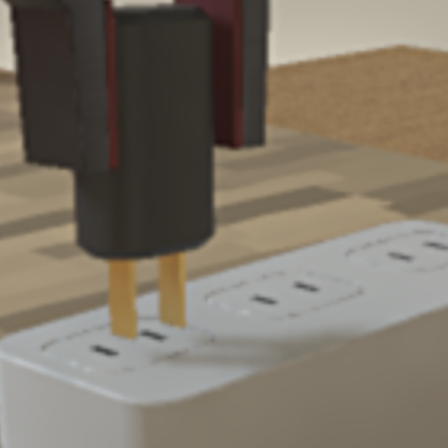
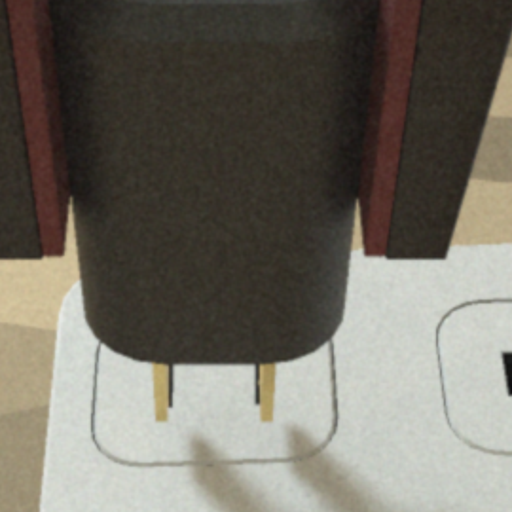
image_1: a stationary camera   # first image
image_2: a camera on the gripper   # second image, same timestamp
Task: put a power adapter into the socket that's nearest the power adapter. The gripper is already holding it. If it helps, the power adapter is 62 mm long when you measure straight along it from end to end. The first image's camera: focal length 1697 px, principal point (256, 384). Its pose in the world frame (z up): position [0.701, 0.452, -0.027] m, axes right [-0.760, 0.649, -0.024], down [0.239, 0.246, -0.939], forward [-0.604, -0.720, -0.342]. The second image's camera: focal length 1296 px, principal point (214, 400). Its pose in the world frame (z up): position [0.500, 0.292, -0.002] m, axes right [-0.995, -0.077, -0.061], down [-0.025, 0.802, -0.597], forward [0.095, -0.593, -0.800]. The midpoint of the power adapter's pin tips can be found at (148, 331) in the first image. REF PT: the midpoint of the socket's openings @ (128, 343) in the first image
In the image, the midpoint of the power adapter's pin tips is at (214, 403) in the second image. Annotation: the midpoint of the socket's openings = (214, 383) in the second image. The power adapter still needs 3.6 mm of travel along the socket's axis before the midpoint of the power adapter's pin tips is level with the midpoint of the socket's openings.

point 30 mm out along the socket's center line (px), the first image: (121, 194)
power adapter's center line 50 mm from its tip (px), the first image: (142, 71)
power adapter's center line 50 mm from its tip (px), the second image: (214, 66)
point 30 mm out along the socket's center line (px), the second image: (197, 217)
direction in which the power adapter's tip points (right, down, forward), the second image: [0.00, 0.63, 0.78]
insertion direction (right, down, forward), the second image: [0.06, 0.60, 0.80]
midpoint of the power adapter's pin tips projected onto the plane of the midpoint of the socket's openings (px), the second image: (215, 421)
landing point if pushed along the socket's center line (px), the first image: (149, 349)
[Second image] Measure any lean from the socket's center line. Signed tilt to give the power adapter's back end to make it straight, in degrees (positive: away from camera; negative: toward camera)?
-2°
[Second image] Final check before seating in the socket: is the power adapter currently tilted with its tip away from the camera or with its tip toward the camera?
It is tilted with its tip 2° toward the camera.
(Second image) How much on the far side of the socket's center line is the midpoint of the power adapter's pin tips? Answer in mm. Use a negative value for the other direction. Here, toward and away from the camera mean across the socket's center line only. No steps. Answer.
-5.9
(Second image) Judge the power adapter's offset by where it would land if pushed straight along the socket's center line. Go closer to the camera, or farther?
Farther.
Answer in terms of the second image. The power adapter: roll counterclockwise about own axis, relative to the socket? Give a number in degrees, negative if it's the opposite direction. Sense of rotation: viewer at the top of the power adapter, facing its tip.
0
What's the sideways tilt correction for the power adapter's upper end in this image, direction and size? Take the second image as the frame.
Left, 4°
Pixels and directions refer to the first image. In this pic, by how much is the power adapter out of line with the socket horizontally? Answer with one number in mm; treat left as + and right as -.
-4.0 mm
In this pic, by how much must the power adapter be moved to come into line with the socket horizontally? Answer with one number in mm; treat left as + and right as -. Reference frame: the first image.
+4.0 mm
